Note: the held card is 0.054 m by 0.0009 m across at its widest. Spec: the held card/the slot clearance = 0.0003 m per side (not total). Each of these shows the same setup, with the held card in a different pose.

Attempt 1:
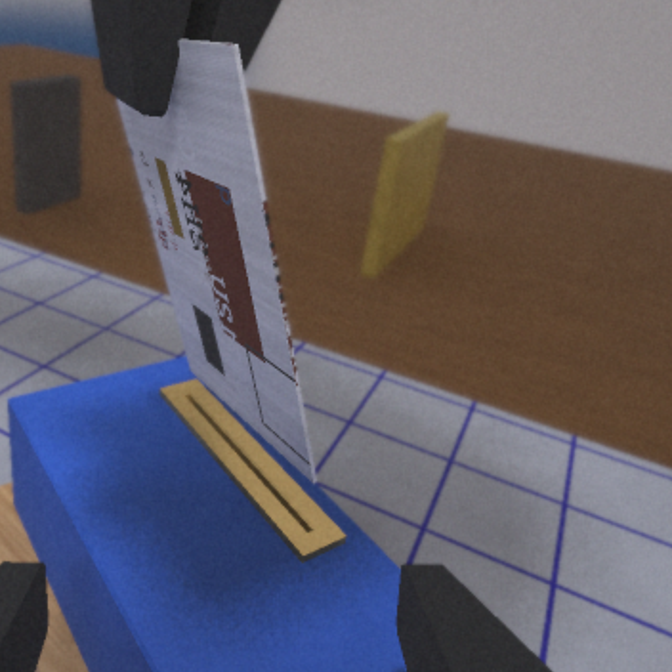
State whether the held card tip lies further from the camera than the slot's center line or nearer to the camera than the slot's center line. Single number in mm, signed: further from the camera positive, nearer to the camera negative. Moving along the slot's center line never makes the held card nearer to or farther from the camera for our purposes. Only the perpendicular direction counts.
0.0
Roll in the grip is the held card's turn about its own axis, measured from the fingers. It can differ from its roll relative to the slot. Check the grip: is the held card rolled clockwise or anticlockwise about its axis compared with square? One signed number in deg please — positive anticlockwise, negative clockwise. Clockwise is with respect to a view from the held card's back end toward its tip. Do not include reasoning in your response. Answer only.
-2.5
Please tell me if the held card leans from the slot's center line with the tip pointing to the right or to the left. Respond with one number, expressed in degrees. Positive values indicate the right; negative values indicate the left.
15.9
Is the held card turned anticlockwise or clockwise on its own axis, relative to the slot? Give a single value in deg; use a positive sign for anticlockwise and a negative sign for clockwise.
-0.8
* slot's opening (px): [241, 452]
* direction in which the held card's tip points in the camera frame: [0.18, 0.86, 0.48]

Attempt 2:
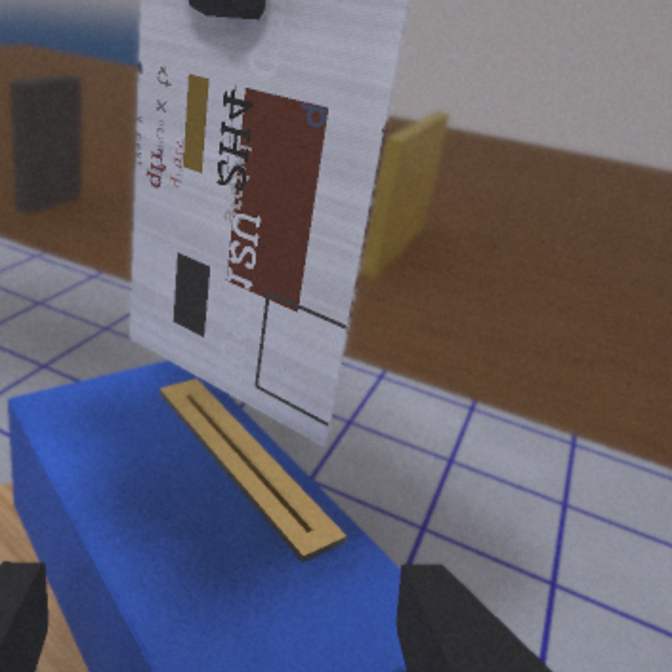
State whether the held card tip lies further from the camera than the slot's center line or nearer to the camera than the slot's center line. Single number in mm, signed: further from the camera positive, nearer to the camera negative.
-9.5
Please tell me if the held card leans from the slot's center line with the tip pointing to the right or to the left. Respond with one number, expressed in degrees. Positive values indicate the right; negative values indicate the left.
0.0
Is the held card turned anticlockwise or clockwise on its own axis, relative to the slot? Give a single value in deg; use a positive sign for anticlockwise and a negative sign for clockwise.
18.2
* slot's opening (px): [241, 452]
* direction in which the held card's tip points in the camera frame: [-0.10, 0.90, 0.43]

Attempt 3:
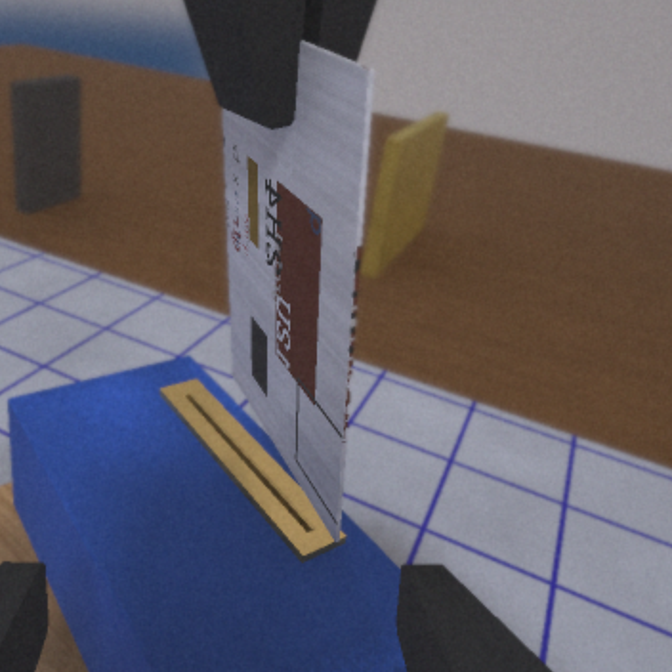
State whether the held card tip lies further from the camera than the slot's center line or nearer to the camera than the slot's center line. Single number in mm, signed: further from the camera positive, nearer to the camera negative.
-10.5
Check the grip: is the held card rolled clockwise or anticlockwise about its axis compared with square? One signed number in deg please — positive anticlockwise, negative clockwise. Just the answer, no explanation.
-10.9
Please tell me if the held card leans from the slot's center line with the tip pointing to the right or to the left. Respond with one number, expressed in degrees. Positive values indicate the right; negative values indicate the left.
6.4
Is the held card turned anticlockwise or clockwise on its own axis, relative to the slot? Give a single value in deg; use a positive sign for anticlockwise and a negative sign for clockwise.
-10.9
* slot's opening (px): [241, 452]
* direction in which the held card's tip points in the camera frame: [0.02, 0.86, 0.51]

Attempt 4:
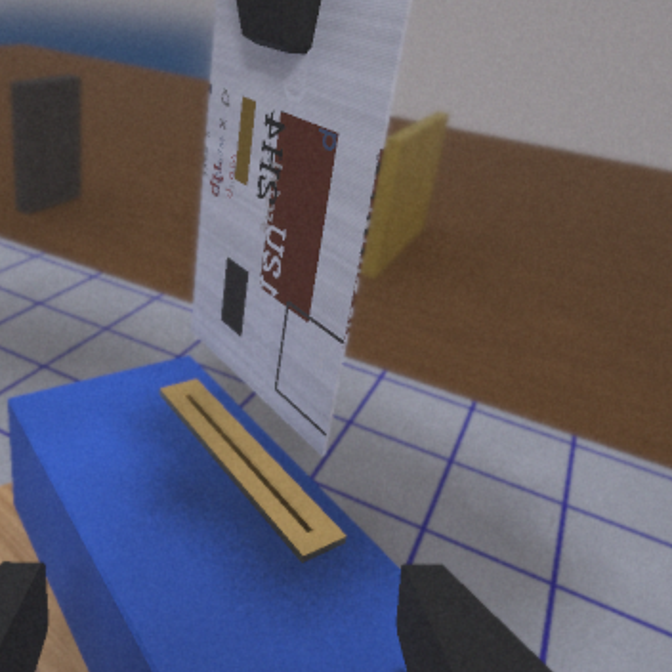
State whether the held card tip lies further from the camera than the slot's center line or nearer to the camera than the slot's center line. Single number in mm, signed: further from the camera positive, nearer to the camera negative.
0.0
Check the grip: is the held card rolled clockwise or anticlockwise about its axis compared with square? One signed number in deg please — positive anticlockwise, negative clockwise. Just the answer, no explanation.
0.0
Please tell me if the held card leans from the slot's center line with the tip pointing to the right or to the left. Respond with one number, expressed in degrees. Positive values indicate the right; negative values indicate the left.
0.0
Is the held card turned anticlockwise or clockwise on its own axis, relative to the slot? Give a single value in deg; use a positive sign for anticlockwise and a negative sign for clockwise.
0.0
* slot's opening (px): [241, 452]
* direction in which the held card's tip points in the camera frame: [-0.10, 0.90, 0.43]

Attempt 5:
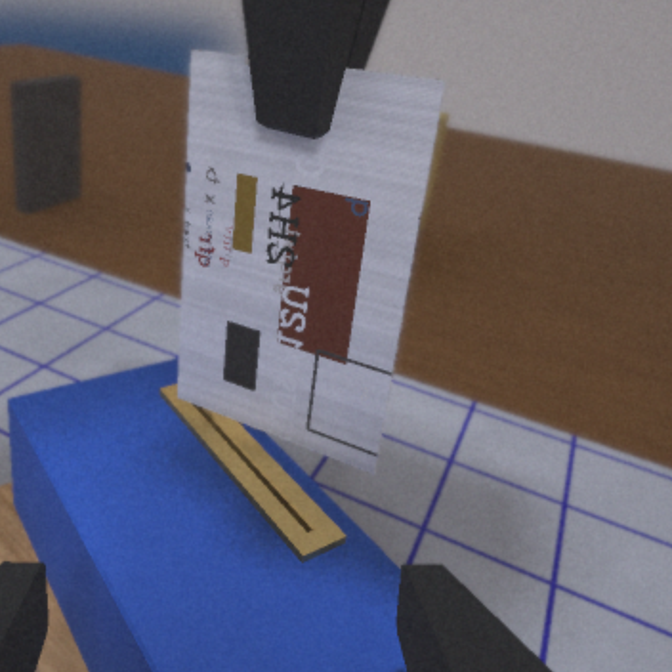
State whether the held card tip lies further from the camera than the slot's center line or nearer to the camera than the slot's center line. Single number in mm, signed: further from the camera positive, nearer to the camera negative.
4.8
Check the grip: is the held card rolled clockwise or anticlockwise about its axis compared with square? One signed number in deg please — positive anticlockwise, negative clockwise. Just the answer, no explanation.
1.3
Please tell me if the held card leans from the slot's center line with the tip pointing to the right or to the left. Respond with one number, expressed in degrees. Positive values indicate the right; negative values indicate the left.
1.8
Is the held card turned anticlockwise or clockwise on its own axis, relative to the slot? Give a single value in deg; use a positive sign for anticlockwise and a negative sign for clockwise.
27.2
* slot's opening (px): [241, 452]
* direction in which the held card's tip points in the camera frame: [-0.08, 0.92, 0.39]

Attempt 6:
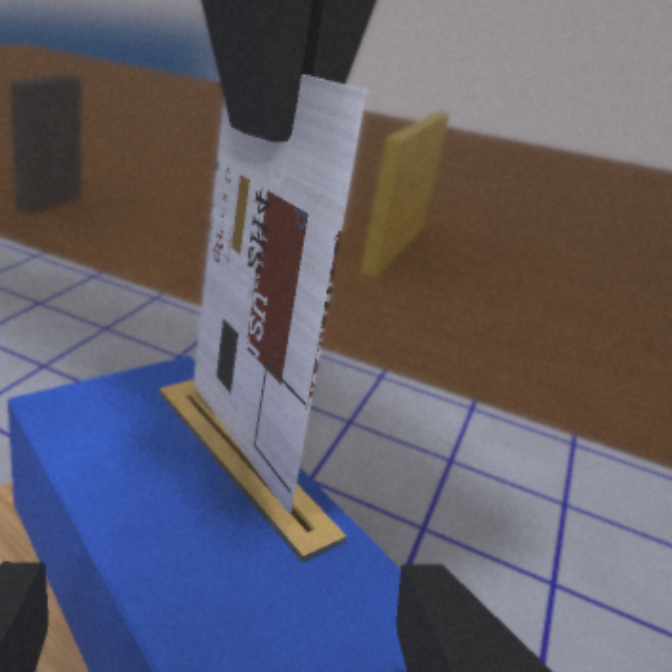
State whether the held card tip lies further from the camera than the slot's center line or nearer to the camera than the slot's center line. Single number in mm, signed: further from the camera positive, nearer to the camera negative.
2.2
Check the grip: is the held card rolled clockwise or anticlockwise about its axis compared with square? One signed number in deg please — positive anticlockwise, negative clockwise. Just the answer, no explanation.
-7.7
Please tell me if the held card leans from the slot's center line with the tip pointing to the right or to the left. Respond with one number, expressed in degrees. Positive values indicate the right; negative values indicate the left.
-0.8
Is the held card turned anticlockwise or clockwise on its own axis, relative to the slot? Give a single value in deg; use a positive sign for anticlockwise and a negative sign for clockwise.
-7.8
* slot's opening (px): [241, 452]
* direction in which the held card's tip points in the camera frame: [-0.12, 0.92, 0.36]

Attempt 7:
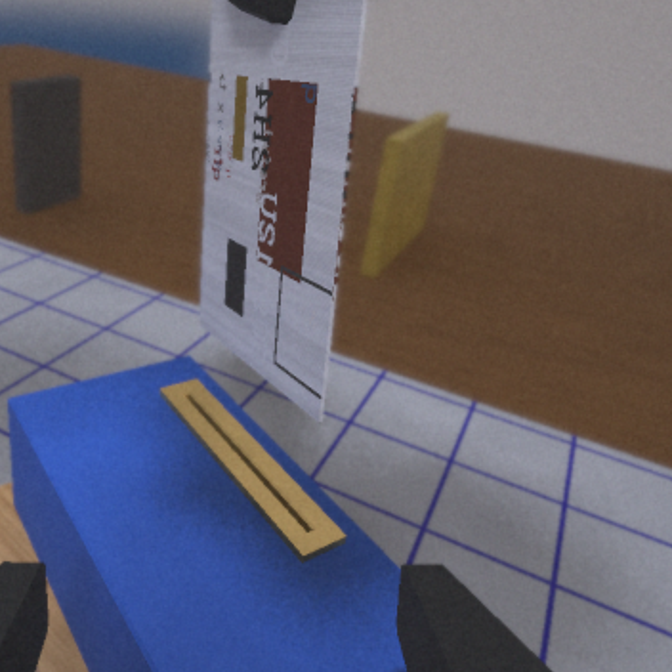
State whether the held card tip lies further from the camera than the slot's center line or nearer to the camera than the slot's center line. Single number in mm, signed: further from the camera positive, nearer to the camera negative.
0.0
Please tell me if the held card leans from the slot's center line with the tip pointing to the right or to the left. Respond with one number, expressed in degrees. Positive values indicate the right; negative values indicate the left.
2.9
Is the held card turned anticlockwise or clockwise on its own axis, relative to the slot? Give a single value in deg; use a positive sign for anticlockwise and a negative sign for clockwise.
-4.6
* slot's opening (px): [241, 452]
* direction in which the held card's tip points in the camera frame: [-0.06, 0.95, 0.31]

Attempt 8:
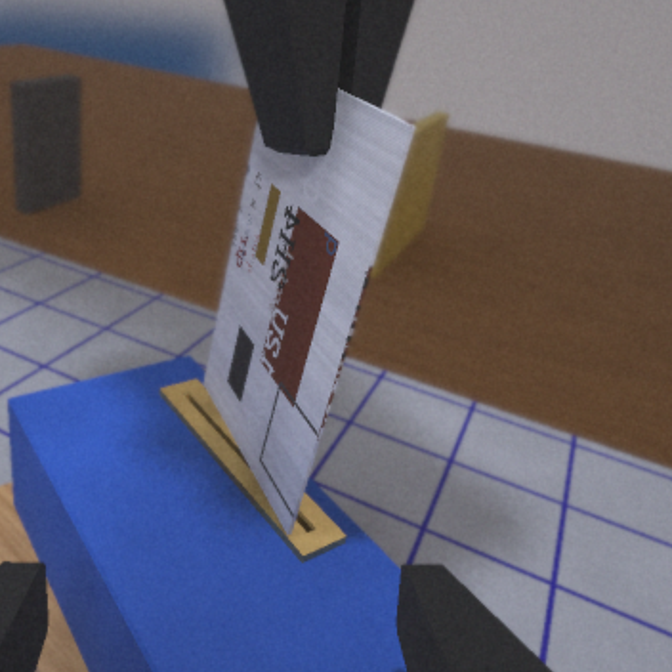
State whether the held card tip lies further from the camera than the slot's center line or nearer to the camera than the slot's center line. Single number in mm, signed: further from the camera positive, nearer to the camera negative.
-0.2
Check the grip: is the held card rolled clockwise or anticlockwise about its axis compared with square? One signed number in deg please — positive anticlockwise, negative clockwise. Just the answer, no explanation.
-10.7
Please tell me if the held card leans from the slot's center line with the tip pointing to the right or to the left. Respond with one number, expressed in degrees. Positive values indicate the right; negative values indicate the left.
-5.4
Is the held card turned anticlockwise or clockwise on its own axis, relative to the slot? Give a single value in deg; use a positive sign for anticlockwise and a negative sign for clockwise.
-10.5
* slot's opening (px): [241, 452]
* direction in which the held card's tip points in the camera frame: [-0.20, 0.88, 0.42]
